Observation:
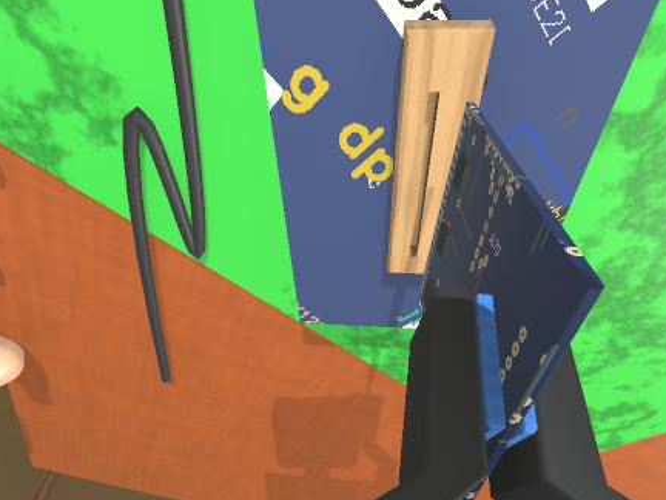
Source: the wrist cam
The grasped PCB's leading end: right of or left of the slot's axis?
right
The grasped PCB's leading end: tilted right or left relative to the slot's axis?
left
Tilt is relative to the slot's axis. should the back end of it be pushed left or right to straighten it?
left
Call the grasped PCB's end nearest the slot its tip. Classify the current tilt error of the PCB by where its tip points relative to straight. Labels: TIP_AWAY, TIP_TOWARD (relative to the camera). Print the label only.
TIP_AWAY
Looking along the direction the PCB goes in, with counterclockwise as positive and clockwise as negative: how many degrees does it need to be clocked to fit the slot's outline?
5.4°
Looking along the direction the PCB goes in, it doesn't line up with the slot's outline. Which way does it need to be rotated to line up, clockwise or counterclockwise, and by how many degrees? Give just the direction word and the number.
counterclockwise 5.4
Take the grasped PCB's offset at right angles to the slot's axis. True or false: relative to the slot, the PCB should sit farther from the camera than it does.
True
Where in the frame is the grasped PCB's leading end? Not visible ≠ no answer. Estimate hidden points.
(442,211)
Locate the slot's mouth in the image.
(421,187)
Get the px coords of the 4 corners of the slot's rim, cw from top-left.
(428,91), (439,91), (416,257), (408,256)
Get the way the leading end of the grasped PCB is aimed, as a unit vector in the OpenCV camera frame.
[0.05, -0.69, 0.72]
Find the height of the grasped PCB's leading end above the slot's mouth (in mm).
19 mm
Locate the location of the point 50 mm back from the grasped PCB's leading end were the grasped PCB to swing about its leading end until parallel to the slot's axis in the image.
(463,386)
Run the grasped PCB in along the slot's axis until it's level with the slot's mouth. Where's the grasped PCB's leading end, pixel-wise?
(437,172)
